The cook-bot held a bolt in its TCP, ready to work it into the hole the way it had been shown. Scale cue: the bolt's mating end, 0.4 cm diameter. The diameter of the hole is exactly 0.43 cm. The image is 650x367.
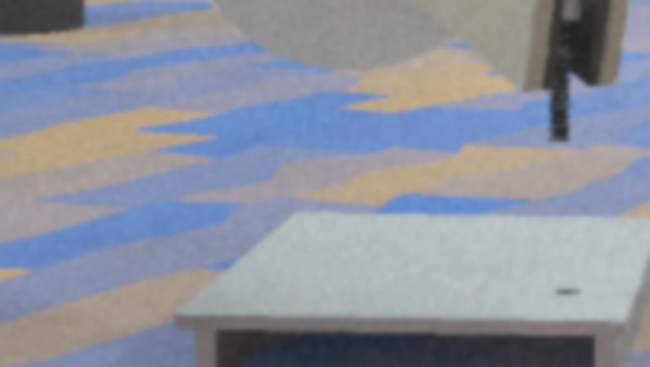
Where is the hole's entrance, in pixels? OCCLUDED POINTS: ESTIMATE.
(567, 291)
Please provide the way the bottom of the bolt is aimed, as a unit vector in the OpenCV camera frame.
[-0.01, 1.00, 0.03]
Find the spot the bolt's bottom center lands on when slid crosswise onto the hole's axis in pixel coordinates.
(566, 139)
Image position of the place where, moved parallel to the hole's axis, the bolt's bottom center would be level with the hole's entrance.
(560, 297)
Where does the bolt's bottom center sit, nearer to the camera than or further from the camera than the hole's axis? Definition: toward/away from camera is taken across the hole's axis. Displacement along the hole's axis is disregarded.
Nearer
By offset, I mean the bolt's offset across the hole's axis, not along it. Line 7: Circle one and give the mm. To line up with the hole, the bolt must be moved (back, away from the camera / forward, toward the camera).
Back, away from the camera, 3.6 mm
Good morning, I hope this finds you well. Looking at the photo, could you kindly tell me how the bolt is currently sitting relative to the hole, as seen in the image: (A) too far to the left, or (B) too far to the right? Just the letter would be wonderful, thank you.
A
